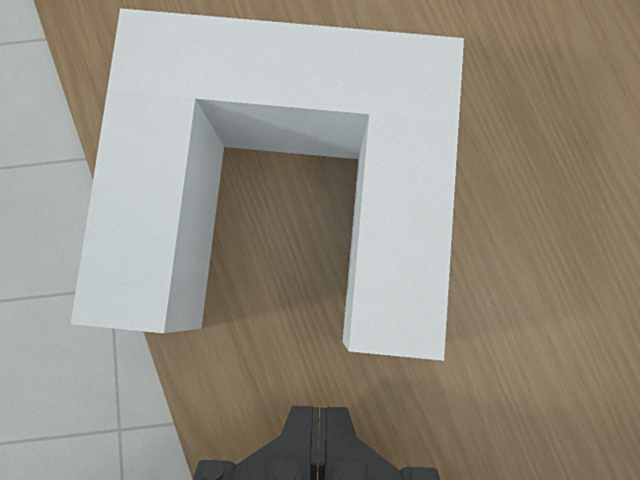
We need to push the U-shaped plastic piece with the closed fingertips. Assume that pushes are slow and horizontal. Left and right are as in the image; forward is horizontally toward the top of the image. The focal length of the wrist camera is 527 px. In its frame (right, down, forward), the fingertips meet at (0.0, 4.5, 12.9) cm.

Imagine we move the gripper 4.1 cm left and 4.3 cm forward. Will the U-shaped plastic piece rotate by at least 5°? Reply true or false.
true

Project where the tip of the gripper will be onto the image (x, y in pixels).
(160, 249)
